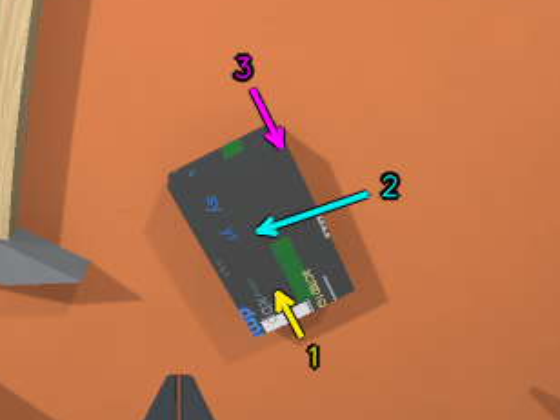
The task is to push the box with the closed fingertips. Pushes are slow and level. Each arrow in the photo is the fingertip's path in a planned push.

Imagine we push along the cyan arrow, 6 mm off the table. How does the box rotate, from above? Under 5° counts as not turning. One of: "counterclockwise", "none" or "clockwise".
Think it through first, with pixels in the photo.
The push goes from (366, 194) to (259, 231).
In the photo, it goes mostly left.
The center of mass is at (264, 234). Projected to the push's height, it's at (263, 229).
The push's line passes through the center of mass.
Pushing left, through the center of mass, slides it with almost no turn.
Answer: none
